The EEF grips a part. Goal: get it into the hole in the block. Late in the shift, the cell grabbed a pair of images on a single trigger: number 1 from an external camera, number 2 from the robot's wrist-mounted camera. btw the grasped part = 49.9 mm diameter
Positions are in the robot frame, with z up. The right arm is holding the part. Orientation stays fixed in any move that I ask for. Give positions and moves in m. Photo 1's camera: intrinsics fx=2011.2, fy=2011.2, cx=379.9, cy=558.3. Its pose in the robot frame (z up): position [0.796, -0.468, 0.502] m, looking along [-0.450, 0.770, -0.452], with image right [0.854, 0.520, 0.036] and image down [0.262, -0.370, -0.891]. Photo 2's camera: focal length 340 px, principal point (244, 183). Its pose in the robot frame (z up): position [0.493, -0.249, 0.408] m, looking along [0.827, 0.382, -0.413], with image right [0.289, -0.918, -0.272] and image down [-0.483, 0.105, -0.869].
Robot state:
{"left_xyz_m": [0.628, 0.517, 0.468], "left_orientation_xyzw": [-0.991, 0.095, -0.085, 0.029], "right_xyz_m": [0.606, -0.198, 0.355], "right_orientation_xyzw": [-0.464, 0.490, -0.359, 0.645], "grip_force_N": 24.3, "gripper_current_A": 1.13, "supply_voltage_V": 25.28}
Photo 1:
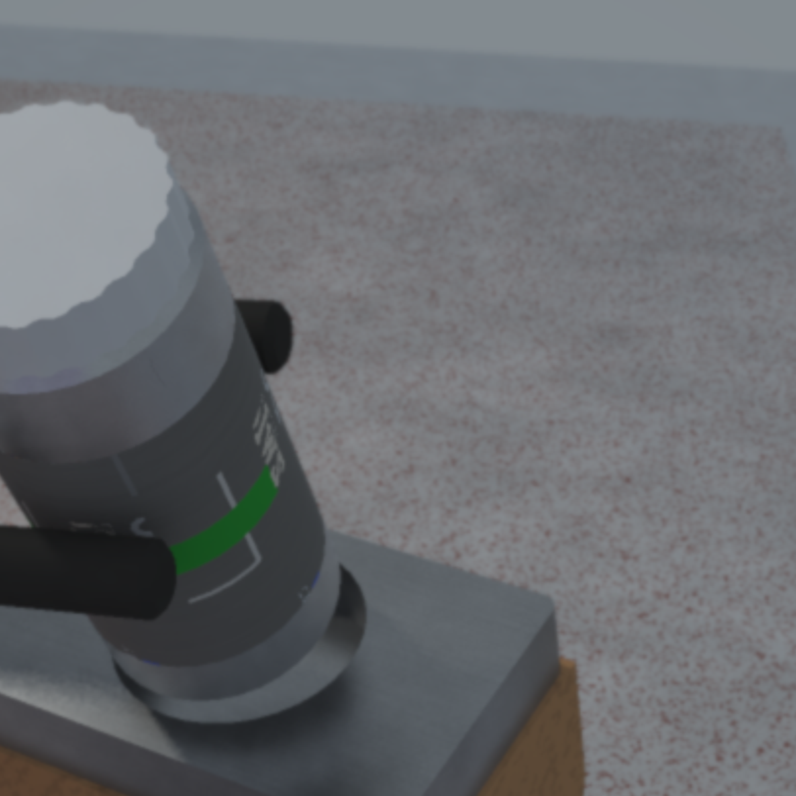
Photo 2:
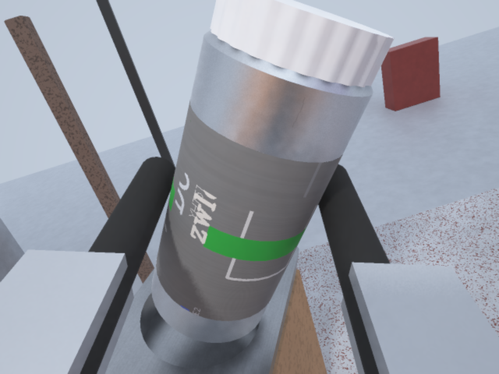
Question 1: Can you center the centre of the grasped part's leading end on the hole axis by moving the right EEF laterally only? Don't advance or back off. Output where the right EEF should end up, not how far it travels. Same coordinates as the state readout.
[0.605, -0.194, 0.356]
